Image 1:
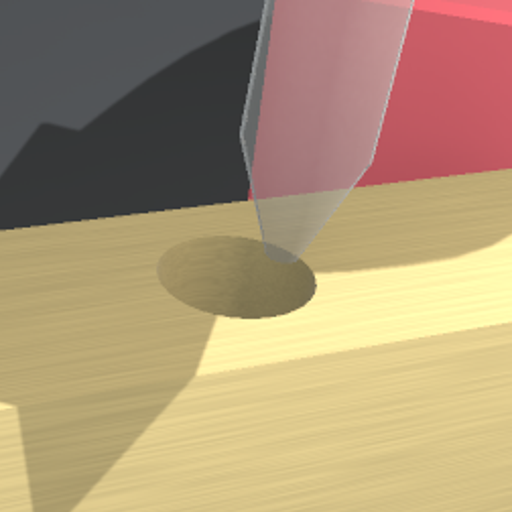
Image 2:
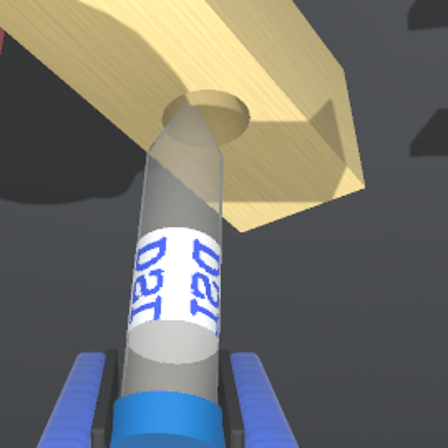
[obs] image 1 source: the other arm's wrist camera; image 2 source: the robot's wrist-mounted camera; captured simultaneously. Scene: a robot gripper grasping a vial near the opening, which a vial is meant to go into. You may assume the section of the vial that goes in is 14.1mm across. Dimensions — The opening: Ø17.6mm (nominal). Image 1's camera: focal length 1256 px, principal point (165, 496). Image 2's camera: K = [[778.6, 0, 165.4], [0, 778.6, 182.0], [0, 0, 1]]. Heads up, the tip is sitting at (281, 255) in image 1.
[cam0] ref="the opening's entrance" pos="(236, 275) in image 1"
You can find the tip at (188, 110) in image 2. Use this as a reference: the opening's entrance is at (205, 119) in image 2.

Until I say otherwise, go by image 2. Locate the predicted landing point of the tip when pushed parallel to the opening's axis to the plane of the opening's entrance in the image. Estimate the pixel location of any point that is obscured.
(187, 105)
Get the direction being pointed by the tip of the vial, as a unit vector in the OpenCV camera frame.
[0.07, -0.77, 0.64]
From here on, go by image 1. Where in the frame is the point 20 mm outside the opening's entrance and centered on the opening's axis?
(260, 98)
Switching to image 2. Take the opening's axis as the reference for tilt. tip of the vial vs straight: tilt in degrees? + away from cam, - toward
+3.3°
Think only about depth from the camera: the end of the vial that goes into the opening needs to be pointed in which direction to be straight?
Toward the camera
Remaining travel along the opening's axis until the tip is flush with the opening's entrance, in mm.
1 mm
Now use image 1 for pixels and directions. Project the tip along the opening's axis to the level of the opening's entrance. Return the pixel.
(279, 266)
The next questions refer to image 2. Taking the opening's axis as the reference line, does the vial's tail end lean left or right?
Left
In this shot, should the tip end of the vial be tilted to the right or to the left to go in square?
It should be tilted to the left.
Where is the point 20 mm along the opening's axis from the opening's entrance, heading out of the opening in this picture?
(209, 202)
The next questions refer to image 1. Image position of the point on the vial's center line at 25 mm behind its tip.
(333, 26)
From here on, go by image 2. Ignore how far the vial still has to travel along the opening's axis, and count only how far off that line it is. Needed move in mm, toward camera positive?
-4 mm
